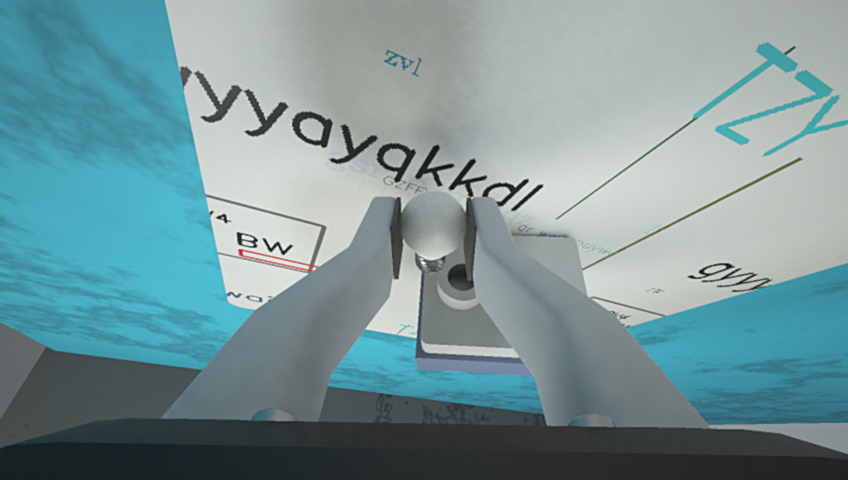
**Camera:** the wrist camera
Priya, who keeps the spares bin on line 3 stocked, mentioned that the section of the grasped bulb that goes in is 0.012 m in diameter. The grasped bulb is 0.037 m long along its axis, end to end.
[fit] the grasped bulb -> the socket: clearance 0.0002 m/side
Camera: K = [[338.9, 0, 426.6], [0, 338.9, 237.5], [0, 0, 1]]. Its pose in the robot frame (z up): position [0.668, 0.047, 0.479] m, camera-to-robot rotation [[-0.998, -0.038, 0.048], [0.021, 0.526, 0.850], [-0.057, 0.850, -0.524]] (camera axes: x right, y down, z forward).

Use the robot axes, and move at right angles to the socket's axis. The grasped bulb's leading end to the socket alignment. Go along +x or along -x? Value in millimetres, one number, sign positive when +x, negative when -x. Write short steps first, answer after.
Move right ≈ 13.4 mm, along [-1.00, 0.00, 0.03]
Move farther from the camera ≈ -1.3 mm, along [-0.03, 0.00, -1.00]
x: 13.4 × -1.0 + -1.3 × -0.03 = -13.4 mm
So: -13.4
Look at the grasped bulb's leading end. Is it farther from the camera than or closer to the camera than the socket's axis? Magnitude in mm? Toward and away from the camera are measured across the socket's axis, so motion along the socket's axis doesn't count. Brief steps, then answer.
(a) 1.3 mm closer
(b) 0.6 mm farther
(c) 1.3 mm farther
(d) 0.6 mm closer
Leading end at x=430, y=260, socket at x=462, y=276
Gap along the axis ≈ 9.8 mm
Pushed straight in, it lands at x=430, y=271
Its miss has a component of 2.8 px farther from the camera
Scale that way ≈ 2.19 px/mm
Offset = 2.8 / 2.19 = 1.3 mm
So: c
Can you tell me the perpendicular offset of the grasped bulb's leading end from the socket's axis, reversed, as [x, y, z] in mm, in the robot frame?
[-13.4, 0.0, 1.7]
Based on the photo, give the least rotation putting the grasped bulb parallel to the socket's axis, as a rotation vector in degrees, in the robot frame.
[0, 0, 3]
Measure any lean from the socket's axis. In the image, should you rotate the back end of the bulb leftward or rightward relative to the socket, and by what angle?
Leftward, 3°
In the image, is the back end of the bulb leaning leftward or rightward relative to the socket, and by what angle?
Rightward, 3°
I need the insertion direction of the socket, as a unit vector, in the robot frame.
[0.00, 1.00, 0.00]
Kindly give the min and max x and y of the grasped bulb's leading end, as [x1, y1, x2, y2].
[415, 248, 444, 274]
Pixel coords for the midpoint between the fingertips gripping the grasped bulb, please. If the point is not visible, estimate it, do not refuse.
x=433, y=222
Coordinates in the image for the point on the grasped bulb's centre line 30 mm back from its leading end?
x=434, y=216
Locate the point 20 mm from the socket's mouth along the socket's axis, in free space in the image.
x=466, y=253
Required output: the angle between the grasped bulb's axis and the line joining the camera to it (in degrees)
28°
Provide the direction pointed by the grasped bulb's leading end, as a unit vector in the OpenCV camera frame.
[-0.04, 0.53, 0.85]
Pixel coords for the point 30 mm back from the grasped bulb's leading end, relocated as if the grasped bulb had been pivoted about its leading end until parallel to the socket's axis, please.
x=428, y=216
